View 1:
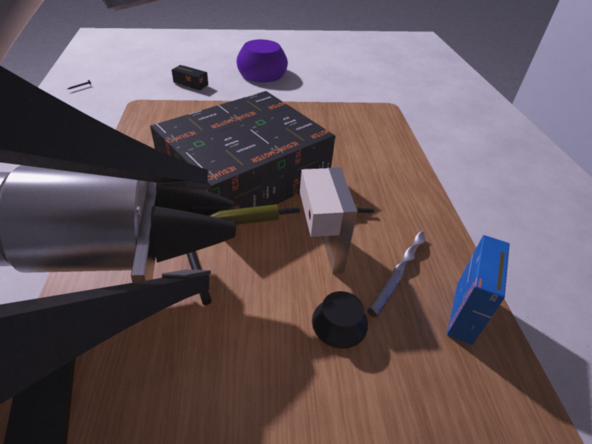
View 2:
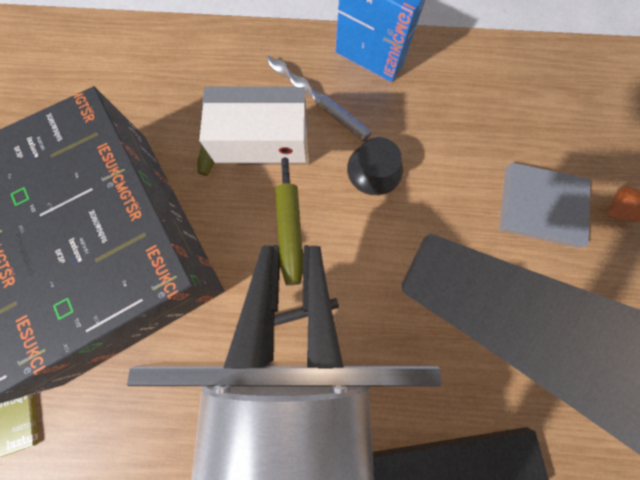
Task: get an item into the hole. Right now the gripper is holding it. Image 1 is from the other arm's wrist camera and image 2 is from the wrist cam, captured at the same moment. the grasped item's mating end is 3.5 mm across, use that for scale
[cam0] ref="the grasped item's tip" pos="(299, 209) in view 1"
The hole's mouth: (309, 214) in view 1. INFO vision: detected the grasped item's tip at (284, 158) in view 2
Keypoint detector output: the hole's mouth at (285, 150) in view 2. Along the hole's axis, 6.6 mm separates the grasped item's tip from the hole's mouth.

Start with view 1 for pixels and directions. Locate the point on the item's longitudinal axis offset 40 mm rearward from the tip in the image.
(234, 217)
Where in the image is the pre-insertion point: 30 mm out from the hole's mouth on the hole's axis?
(261, 217)
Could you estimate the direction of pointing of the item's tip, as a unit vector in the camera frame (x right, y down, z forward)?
[0.97, -0.12, 0.21]
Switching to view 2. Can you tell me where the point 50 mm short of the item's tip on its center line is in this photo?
(292, 272)
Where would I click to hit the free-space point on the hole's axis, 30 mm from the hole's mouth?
(283, 212)
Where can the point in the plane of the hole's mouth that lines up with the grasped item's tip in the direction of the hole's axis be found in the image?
(285, 144)
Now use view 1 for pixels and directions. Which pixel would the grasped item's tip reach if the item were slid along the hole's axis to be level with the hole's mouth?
(310, 209)
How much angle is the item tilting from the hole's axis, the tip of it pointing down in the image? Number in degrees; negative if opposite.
-3
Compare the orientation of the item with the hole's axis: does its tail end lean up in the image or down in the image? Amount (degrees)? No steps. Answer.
Down, 3°
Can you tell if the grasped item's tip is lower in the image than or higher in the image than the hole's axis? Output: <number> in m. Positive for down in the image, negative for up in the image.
-0.003
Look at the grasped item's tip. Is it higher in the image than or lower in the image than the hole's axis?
Higher
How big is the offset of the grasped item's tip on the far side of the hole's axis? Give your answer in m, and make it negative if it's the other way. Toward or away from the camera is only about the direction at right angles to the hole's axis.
-0.004
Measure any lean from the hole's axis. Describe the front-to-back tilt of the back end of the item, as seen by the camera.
Leaning toward the camera
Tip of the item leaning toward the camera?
No
